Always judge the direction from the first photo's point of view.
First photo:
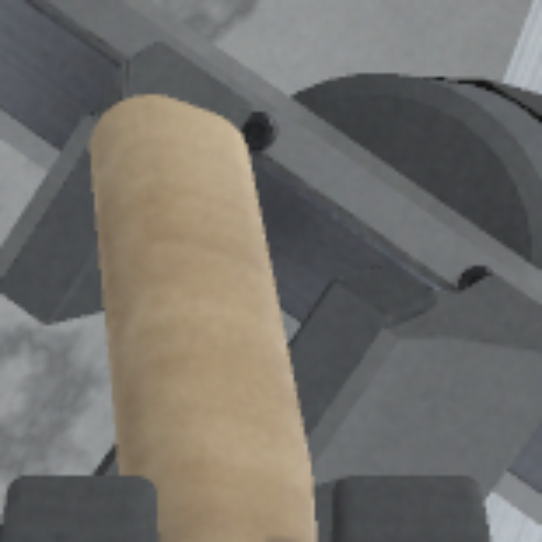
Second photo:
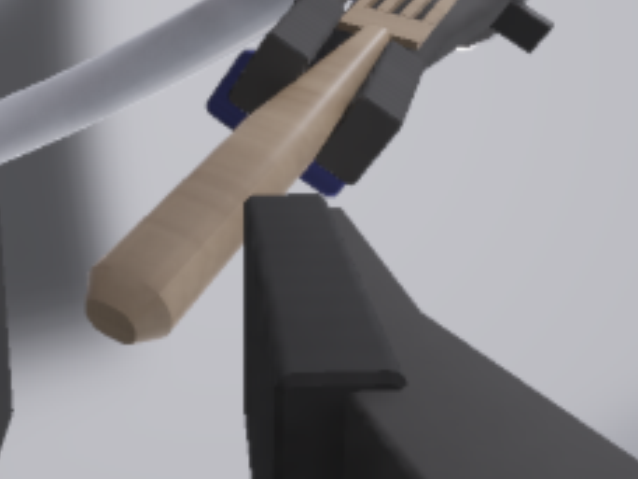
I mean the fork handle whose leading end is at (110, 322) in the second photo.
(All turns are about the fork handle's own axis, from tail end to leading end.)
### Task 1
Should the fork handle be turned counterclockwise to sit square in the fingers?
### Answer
Yes

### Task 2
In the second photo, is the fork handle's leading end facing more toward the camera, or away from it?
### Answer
Toward

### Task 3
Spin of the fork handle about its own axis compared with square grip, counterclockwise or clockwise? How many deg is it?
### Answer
Clockwise, 25.6°
